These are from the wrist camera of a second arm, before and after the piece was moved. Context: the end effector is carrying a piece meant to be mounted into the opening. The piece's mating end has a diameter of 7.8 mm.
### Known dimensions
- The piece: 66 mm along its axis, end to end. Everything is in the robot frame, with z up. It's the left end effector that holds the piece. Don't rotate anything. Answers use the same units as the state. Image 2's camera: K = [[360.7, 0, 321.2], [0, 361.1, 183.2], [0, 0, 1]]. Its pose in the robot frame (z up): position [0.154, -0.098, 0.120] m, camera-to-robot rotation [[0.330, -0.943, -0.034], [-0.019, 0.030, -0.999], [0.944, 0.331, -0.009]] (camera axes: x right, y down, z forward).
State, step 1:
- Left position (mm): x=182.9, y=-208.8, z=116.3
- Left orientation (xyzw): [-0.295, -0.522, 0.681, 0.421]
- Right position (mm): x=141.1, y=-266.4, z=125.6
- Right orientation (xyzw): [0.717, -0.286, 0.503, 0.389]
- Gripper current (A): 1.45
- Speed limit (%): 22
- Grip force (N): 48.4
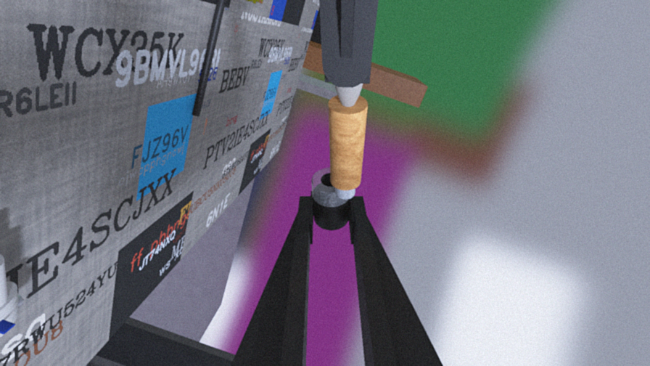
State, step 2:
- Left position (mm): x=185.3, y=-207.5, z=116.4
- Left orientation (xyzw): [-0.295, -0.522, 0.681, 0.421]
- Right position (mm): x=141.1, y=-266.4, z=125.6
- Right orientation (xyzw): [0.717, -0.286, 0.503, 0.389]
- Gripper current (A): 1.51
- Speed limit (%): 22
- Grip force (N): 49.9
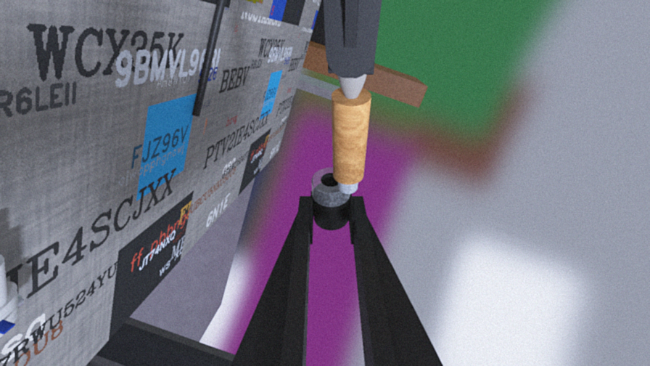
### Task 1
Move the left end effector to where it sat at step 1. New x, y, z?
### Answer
x=182.9, y=-208.8, z=116.3

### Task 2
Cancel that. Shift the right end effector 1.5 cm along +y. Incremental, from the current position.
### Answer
x=0.0, y=15.0, z=0.0
